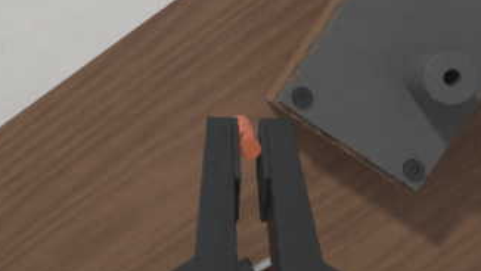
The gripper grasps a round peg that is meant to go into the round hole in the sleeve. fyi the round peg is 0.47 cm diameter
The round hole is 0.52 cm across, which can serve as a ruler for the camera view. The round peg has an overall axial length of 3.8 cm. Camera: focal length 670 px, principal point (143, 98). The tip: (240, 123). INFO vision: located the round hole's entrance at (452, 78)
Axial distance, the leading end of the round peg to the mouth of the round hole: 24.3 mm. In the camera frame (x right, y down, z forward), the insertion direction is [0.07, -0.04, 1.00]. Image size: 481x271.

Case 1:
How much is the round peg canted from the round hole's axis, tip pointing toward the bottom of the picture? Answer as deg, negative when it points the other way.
-4
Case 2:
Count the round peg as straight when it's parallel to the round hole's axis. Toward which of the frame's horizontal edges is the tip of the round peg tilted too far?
Toward the top edge
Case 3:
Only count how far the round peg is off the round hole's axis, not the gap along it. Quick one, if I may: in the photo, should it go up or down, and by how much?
Up, 12.4 mm
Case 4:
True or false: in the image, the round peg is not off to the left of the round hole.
False
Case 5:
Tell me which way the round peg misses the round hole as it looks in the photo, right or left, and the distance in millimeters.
Left, 65.1 millimeters
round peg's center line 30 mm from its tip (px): (247, 142)
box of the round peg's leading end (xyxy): [232, 115, 249, 132]
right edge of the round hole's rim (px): (461, 78)
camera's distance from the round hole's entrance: 22.3 cm
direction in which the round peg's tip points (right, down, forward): [0.09, -0.11, 0.99]
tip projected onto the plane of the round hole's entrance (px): (235, 117)
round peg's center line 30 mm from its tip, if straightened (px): (250, 133)
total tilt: 4 degrees
